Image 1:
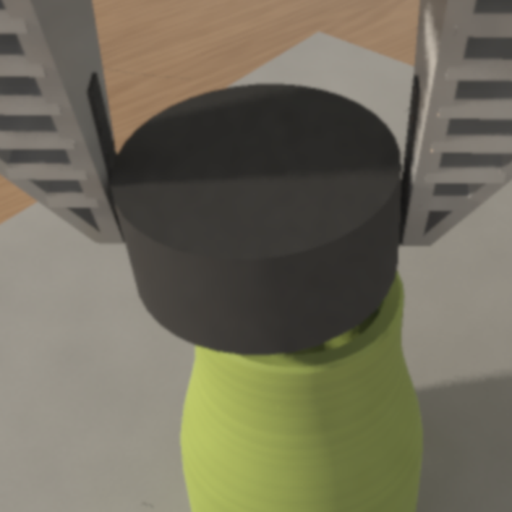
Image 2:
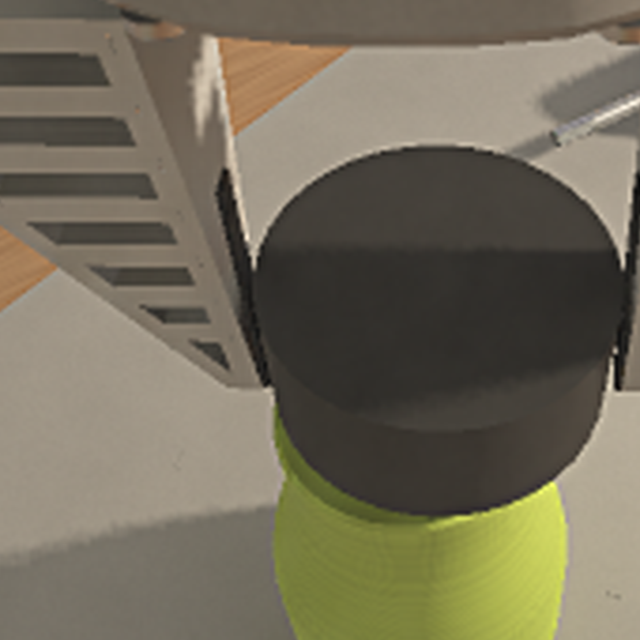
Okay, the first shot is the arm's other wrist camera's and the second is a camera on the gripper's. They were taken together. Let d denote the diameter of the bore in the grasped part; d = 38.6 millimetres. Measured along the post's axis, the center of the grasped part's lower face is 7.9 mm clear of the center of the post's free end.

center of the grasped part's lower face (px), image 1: (266, 257)
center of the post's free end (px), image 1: (296, 288)
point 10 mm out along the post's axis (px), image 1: (295, 244)
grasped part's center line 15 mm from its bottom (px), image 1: (258, 185)
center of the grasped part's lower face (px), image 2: (440, 373)
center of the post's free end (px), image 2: (407, 409)
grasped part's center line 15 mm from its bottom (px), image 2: (440, 300)
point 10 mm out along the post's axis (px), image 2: (403, 368)
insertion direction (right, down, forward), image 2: [-0.02, 0.52, 0.85]
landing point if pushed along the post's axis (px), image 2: (442, 405)
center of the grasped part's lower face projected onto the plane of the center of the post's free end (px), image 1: (269, 292)
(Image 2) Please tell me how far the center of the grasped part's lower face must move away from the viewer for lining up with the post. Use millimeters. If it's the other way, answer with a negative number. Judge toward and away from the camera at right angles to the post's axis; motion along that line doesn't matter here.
-0.2
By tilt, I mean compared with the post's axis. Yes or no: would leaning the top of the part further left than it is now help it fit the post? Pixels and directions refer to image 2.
yes
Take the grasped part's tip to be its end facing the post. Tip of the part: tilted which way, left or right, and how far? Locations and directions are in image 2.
2° to the left
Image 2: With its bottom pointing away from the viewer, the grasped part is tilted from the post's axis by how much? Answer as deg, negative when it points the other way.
-1
